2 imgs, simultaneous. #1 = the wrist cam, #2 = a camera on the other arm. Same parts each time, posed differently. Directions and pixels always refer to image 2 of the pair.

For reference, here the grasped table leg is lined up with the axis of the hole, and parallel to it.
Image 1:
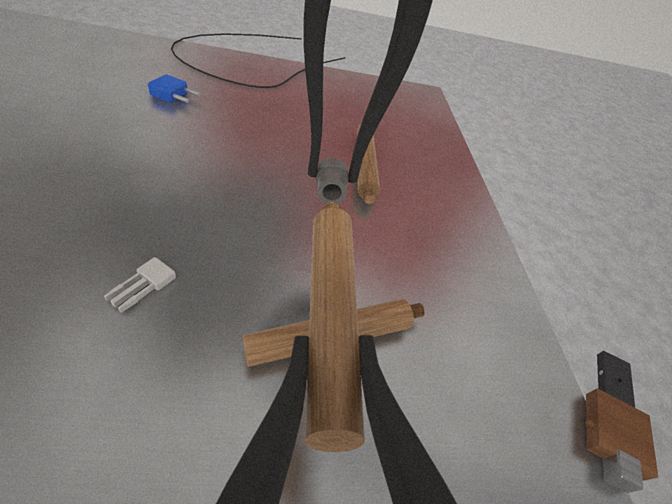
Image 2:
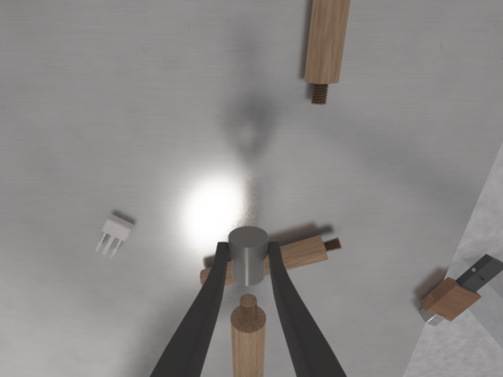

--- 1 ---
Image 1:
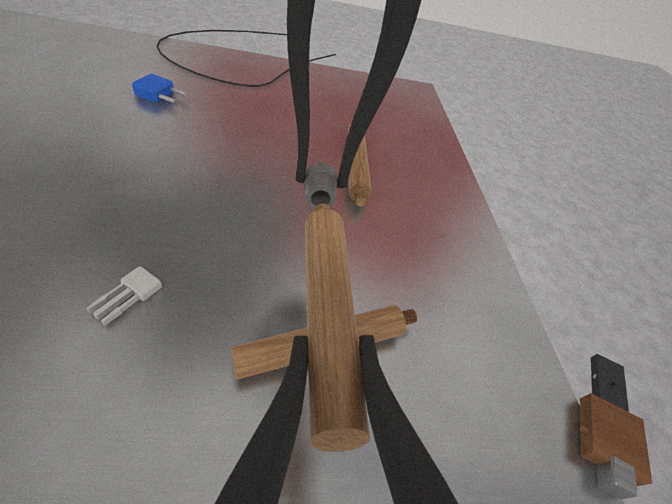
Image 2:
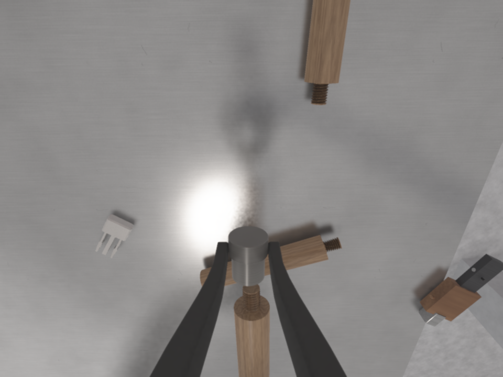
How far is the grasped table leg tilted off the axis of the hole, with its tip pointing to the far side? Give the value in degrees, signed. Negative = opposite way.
2
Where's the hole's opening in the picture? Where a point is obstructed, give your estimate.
(248, 274)
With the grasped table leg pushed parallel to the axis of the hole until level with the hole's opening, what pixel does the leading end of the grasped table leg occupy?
(251, 273)

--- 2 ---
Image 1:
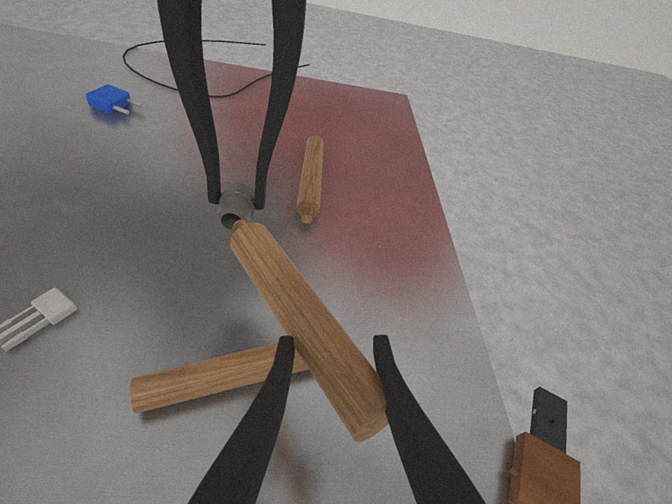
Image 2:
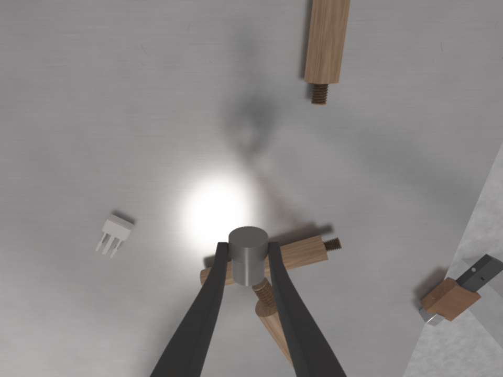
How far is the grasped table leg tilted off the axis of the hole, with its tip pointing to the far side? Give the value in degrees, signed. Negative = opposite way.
7
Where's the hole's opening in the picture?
(248, 274)
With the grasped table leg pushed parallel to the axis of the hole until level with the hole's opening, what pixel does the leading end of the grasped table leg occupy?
(259, 276)

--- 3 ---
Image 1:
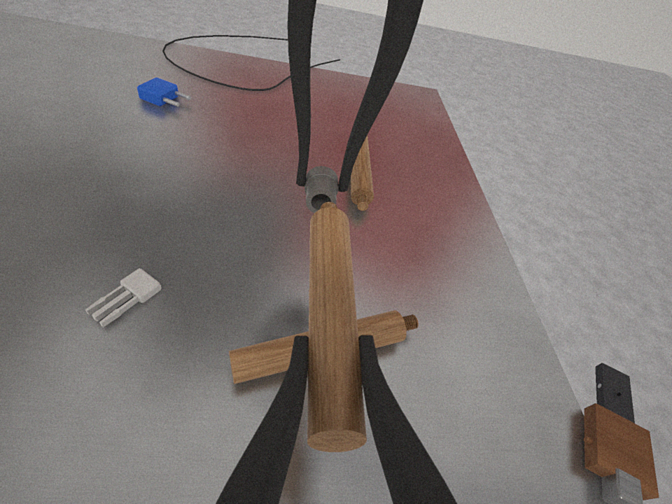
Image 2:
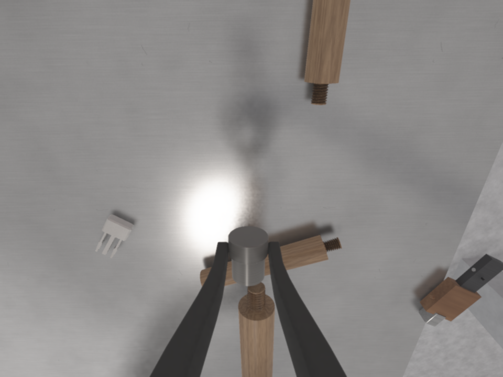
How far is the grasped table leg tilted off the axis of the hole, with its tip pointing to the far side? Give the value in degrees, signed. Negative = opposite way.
0
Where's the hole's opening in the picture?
(248, 274)
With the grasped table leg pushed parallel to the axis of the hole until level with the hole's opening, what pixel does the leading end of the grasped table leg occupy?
(256, 276)

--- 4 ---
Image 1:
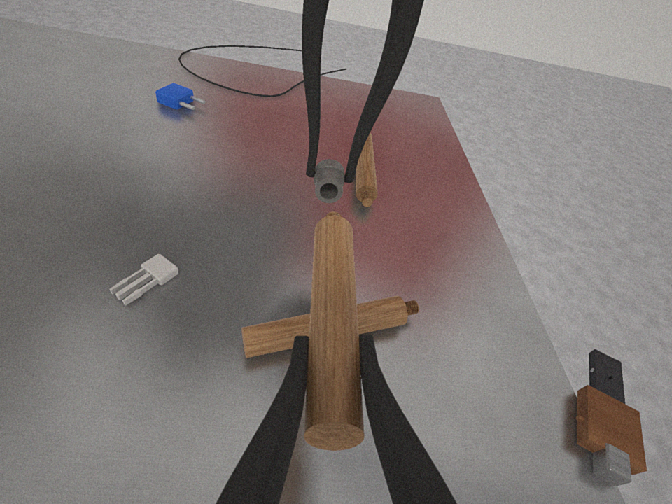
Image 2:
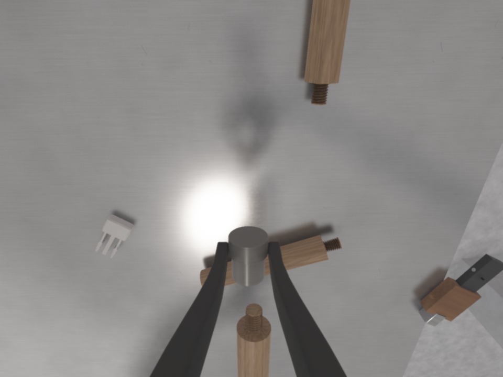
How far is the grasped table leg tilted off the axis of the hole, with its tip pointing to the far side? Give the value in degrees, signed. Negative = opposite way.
3
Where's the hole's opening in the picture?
(248, 274)
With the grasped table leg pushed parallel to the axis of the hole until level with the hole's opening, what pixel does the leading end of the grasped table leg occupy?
(254, 272)
